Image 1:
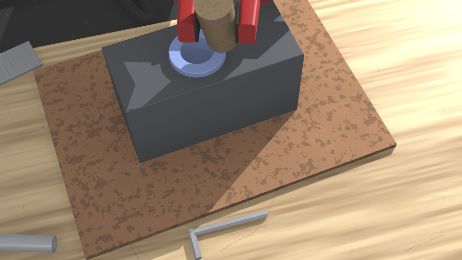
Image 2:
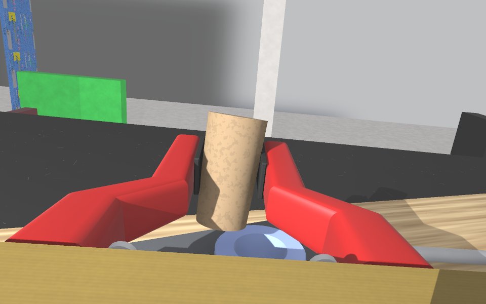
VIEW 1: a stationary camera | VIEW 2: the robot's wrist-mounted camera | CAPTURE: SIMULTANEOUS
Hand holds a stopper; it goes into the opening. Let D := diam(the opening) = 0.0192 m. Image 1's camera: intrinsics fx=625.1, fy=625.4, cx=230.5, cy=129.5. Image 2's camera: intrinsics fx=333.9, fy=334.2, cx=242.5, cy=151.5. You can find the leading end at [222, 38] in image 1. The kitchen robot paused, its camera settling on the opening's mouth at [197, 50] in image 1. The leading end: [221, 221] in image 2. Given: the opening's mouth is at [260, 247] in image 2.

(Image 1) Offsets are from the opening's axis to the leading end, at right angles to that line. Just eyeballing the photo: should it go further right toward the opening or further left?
It should go further left.
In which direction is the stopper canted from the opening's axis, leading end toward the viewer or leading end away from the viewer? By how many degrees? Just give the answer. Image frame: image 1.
away, 10°
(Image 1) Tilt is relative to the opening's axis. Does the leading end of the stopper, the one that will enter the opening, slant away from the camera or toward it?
away
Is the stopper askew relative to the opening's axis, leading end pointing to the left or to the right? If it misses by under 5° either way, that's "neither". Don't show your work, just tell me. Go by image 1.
right
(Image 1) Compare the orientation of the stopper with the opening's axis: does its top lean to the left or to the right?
left
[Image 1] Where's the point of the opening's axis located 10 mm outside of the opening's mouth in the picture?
[195, 38]
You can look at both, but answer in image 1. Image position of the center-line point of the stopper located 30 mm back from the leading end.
[215, 9]
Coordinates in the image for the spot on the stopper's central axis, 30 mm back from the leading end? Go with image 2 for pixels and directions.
[235, 135]
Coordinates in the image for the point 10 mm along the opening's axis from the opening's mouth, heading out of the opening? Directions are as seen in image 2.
[263, 222]
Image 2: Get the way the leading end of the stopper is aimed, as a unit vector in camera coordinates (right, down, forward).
[-0.16, 0.98, 0.12]
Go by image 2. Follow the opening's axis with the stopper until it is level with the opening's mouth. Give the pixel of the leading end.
[219, 246]
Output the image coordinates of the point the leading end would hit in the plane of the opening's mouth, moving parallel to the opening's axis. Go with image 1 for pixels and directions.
[222, 50]
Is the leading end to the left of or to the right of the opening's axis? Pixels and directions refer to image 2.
left
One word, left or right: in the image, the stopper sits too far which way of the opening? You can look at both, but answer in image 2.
left
